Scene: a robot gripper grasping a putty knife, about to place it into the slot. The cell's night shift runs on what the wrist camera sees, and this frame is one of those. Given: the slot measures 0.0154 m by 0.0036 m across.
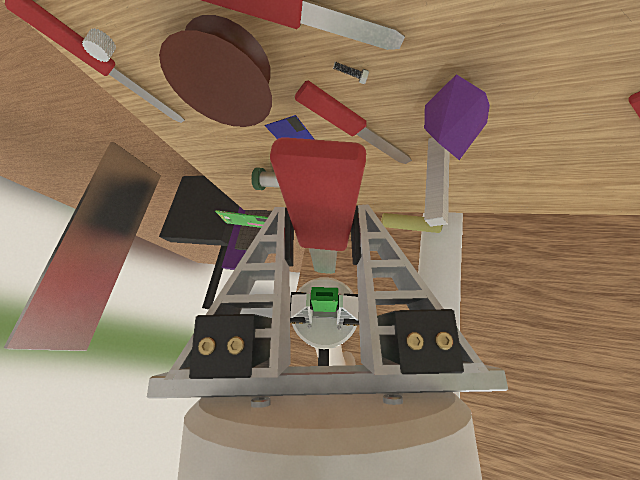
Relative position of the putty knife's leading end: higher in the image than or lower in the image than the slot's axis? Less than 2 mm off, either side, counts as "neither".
higher
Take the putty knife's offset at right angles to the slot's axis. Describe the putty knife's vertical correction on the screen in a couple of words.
Move it down
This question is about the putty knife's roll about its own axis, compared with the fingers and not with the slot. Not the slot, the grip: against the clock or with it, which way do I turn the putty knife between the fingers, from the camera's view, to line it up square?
against
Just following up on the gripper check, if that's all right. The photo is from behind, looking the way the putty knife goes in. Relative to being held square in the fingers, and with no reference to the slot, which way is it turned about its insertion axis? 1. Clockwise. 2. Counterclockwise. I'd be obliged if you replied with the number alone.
1
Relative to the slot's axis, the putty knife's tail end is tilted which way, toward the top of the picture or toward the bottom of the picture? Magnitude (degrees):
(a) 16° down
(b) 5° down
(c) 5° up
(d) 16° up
b
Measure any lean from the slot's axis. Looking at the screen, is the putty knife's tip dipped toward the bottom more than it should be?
No
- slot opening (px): [324, 294]
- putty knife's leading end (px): [324, 272]
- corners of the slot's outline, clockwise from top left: [315, 291], [333, 292], [333, 296], [315, 295]
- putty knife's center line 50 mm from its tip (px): [323, 254]
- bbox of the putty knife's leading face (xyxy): [318, 271, 331, 273]
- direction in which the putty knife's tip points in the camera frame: [0.03, 0.31, 0.95]
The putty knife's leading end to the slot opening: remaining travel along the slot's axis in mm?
Hard to tell when looking along the axis: about 32 to 58 mm. A side view would help.
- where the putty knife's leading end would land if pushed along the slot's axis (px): [324, 289]
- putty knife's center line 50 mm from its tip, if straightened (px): [325, 246]
